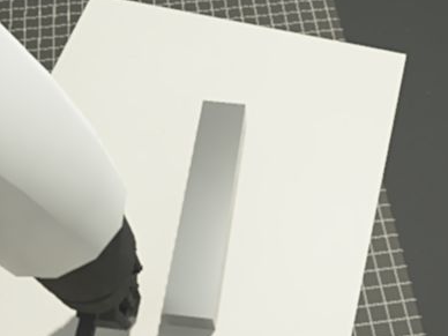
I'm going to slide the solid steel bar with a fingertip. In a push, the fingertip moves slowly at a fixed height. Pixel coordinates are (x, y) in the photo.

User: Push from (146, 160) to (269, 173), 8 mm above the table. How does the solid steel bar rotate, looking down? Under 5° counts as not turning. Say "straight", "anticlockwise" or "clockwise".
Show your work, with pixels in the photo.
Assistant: In the photo, it goes mostly right.
The center of mass is at (208, 209). Projected to the push's height, it's at (209, 213).
The push's line passes above the center of mass.
Pushing right, above the center of mass, turns it clockwise.
Answer: clockwise
